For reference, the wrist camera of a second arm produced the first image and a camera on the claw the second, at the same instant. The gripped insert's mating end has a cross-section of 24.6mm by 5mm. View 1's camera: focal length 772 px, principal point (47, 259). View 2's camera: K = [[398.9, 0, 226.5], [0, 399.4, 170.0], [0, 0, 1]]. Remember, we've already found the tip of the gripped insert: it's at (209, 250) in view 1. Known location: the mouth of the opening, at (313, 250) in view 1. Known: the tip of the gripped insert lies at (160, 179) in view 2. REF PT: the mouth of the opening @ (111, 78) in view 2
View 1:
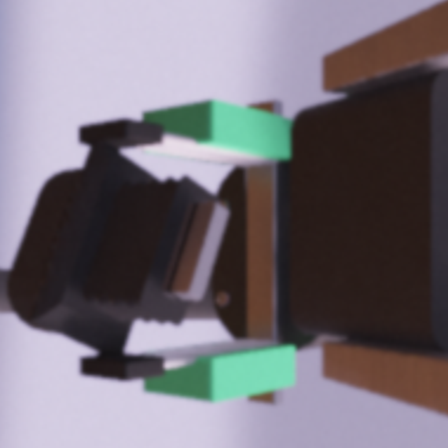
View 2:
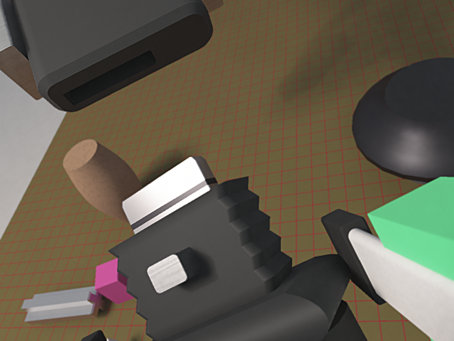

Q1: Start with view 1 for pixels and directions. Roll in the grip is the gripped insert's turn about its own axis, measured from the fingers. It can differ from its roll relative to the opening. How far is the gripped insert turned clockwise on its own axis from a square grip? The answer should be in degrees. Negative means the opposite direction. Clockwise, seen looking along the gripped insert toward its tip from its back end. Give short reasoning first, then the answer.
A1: Across its tip, its midline runs from (196, 294) to (223, 207)
Square in the fingers, that would run from (209, 298) to (210, 202)
So it's rolled about 23° counterclockwise
Answer: -23
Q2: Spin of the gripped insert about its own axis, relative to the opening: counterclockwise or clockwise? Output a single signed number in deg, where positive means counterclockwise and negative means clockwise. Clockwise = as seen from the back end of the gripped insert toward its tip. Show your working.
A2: Across its tip, its midline runs from (196, 294) to (223, 207)
Matched to the opening, that would run from (209, 298) to (210, 202)
So it's rolled about 24° counterclockwise
Answer: 24
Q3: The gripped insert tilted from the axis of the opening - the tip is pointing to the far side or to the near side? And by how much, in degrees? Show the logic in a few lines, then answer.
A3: Tip at (209, 250)
50 mm back along its center line: (82, 250)
If it were straight, that would be at (121, 252)
The difference has a component of 41.3 px to the near side
At about 3.04 px/mm, that's 41.3 / 3.04 = 13.6 mm
Its back end leans asin(13.6 / 50) = 16° that way, so its tip points to the far side
Answer: Far side, 16°
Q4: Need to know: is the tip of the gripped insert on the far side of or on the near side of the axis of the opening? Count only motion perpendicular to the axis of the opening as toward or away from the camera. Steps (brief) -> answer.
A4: Tip at (209, 250), opening at (313, 250)
Gap along the axis ≈ 29.4 mm
Pushed straight in, it lands at (285, 248)
Its miss has a component of 27.1 px to the near side
Scale that way ≈ 3.94 px/mm
Offset = 27.1 / 3.94 = 6.9 mm
Answer: Near side
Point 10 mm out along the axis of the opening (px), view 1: (283, 251)
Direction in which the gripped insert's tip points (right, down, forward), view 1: [0.58, 0.01, -0.81]
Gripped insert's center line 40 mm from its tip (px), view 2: (236, 332)
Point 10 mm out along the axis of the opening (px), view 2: (122, 107)
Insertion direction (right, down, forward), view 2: [-0.42, -0.81, 0.41]
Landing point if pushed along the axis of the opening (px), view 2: (123, 92)
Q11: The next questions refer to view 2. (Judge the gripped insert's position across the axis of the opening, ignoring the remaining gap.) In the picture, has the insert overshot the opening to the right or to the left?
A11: It has overshot to the right.
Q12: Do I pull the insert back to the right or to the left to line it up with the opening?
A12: left
